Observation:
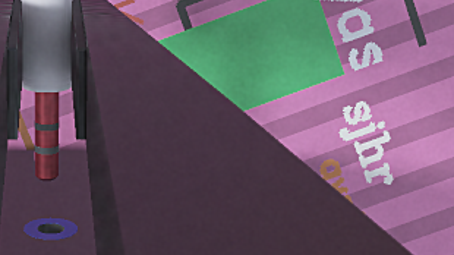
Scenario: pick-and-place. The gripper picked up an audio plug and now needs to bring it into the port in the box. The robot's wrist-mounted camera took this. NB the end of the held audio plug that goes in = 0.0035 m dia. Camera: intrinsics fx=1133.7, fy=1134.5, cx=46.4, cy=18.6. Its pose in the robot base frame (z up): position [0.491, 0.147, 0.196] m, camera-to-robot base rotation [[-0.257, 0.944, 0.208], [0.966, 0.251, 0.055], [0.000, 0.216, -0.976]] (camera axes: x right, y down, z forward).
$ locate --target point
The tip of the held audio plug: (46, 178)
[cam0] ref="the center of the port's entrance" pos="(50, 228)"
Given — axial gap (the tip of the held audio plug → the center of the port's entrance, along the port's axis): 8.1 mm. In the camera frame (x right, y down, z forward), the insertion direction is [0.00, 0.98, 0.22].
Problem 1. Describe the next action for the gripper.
Move the audio plug 1 mm right. Then push it straight in.
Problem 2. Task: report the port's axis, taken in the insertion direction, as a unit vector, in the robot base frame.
[0.97, 0.26, 0.00]
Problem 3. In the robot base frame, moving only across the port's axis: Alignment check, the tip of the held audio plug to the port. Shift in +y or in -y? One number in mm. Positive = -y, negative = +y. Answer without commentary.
-1
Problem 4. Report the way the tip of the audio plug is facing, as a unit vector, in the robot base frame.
[0.97, 0.26, 0.00]
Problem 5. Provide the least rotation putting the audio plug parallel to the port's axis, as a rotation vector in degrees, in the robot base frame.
[0, 0, 0]
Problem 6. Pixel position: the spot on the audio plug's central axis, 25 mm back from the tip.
(46, 10)
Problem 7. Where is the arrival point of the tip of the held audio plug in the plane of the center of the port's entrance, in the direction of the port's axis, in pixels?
(46, 230)
